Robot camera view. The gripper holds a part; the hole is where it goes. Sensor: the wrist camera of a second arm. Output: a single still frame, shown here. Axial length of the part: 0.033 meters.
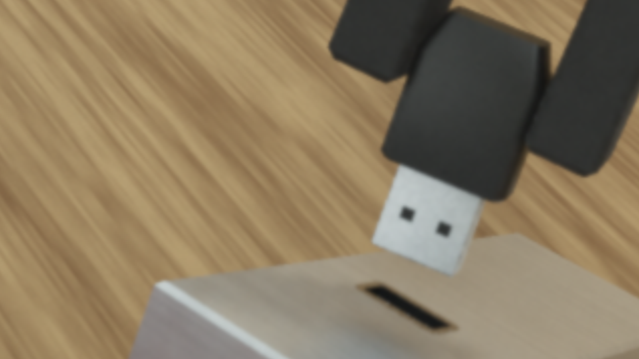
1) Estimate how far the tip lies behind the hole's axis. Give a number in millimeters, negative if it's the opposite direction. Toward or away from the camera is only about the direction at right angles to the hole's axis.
+1
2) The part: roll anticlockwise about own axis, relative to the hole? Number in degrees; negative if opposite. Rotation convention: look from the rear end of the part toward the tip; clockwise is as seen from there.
+20
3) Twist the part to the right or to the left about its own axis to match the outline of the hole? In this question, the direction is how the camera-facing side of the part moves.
Left
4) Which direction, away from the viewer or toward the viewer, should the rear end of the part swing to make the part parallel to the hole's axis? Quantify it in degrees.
0 degrees
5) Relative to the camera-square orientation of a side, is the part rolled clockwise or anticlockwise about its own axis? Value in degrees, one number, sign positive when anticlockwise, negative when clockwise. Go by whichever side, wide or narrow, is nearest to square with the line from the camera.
-9
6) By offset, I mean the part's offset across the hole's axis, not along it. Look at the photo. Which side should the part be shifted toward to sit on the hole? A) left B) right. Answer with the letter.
B
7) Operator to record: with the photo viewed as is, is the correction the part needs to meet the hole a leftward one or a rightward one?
Rightward
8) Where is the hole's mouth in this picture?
(406, 307)
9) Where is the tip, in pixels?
(415, 256)
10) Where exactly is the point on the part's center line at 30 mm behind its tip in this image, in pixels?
(492, 50)
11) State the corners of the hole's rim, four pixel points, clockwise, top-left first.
(362, 288), (382, 285), (451, 326), (432, 330)
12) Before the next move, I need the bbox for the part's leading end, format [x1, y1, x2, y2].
[370, 236, 460, 278]
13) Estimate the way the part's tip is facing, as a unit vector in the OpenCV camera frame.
[-0.35, 0.92, 0.15]
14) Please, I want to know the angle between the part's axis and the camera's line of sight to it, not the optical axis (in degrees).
72 degrees
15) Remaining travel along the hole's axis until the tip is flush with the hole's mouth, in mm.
7 mm
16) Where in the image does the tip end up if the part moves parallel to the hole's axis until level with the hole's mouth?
(398, 302)
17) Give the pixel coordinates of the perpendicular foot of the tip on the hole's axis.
(423, 261)
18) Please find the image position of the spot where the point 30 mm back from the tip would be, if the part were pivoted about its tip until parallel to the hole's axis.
(492, 50)
